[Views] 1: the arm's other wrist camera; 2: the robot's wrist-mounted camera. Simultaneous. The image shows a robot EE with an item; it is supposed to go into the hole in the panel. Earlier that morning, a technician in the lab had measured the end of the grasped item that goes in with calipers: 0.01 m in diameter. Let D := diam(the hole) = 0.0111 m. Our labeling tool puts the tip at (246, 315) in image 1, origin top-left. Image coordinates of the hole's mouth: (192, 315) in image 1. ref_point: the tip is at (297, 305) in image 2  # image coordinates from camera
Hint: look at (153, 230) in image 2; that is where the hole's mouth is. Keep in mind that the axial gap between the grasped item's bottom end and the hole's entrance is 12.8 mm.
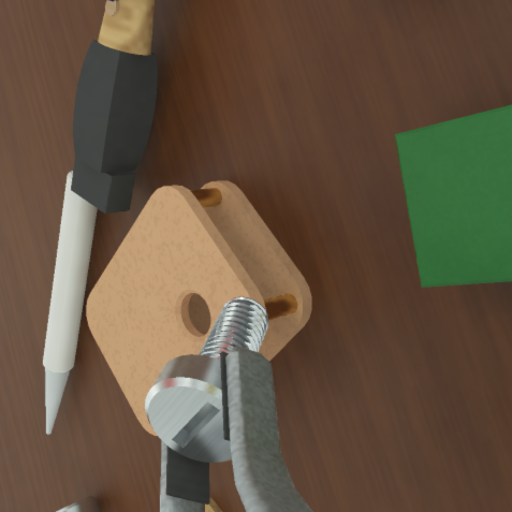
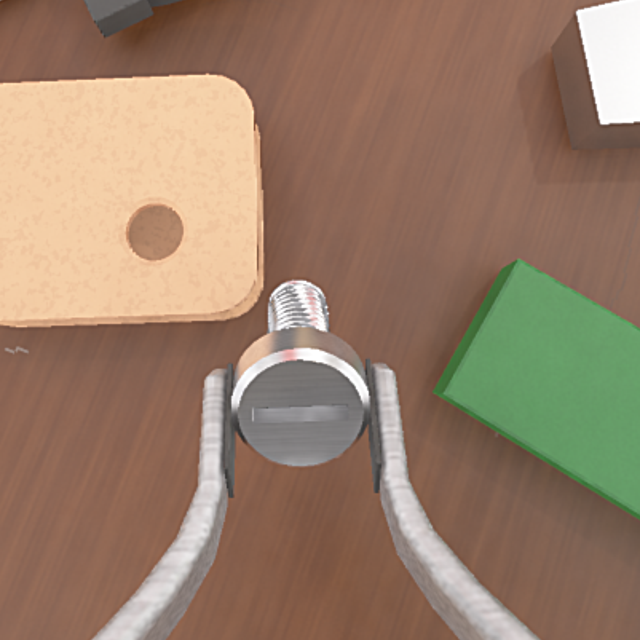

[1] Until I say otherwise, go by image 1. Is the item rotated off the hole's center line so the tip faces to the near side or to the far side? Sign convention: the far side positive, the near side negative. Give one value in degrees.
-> 15.9
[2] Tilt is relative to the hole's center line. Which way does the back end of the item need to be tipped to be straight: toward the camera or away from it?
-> The back end needs to be tipped away from the camera.
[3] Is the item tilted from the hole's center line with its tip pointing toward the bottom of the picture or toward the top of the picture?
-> up
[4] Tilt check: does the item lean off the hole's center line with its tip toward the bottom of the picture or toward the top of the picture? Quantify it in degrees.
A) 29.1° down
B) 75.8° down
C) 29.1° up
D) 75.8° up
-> C
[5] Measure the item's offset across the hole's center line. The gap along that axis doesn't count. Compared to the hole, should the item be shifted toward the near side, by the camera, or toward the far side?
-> Toward the far side, 31.1 mm.
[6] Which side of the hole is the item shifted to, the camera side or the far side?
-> The camera side, 31.1 mm.
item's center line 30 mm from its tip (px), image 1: (196, 422)
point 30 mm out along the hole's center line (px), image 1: (91, 343)
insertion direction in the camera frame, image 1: [0.73, -0.11, 0.68]
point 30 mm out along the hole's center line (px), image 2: (116, 199)
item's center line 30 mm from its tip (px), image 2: (300, 410)
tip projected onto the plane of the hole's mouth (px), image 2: (299, 310)
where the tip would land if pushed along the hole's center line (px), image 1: (286, 303)
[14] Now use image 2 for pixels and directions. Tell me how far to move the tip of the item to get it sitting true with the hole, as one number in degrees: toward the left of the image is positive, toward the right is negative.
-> -1.9°
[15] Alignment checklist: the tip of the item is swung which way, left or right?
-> left
